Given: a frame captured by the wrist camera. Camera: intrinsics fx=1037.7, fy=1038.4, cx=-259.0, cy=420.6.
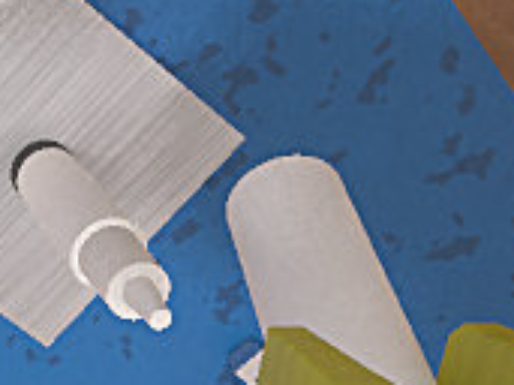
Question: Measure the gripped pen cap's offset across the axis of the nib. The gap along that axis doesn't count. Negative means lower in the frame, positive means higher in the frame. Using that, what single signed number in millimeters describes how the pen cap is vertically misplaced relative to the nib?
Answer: +17 mm

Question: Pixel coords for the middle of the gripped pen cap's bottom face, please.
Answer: (282, 201)

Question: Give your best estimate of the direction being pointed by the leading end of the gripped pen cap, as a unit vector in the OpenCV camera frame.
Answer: [0.17, -0.68, 0.71]

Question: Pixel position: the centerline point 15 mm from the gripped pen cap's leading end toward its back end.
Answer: (309, 271)

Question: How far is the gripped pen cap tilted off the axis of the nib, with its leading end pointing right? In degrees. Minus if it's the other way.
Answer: 8

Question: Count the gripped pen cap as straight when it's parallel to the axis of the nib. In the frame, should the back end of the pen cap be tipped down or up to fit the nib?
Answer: up

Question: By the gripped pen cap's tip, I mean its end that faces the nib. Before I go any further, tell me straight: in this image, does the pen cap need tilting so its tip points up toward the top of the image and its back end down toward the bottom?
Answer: No

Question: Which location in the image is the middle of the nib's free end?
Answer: (160, 319)

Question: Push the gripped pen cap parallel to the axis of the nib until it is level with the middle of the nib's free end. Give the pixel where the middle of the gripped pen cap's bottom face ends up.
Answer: (275, 195)

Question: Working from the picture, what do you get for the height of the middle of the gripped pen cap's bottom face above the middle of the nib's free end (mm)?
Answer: 2
